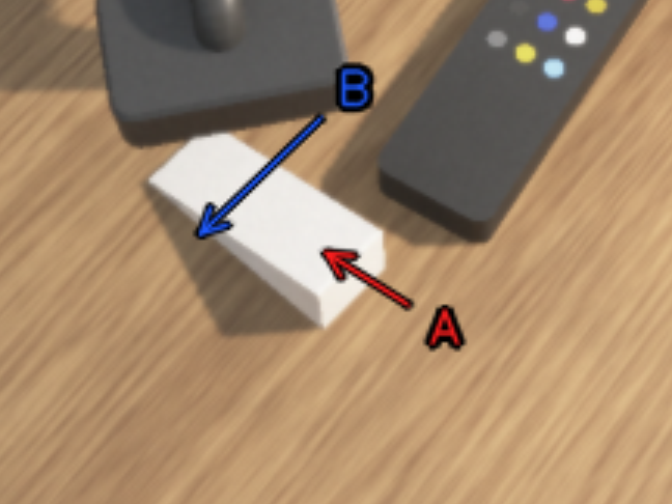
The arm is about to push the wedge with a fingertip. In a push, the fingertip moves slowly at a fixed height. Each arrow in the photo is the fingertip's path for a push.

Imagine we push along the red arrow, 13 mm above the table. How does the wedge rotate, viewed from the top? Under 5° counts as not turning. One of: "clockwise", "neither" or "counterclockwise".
neither
